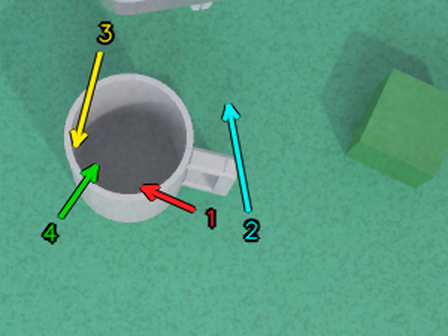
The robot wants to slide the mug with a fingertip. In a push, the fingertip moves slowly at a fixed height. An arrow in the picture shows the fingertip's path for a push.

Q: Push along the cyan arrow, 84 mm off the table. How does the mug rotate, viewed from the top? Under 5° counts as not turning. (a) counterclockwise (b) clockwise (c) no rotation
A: a
